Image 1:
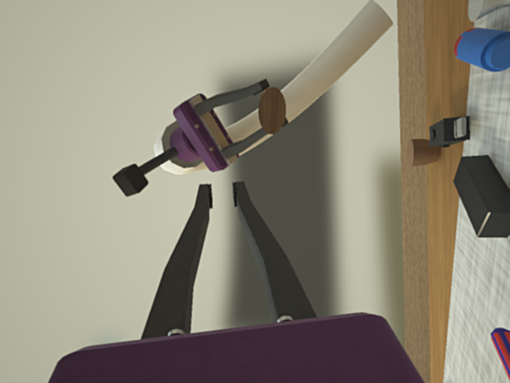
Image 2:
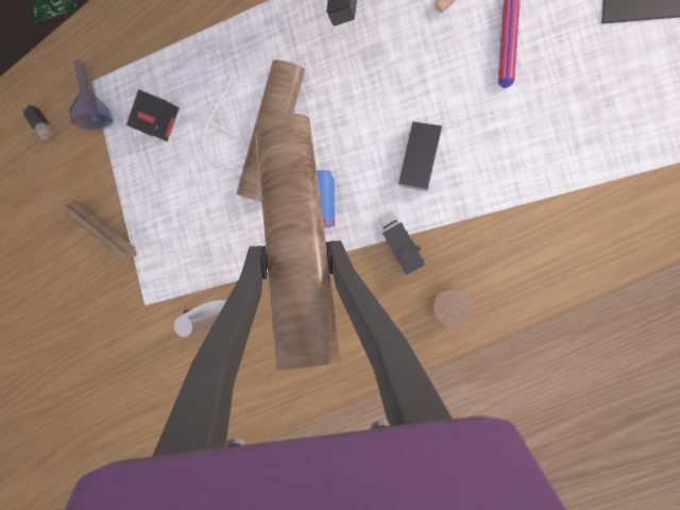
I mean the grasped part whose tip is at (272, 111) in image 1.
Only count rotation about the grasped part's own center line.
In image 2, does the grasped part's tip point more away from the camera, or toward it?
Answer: Away
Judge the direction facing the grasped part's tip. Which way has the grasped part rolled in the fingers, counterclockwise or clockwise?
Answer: Clockwise
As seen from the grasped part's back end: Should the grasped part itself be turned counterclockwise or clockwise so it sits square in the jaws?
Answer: Clockwise
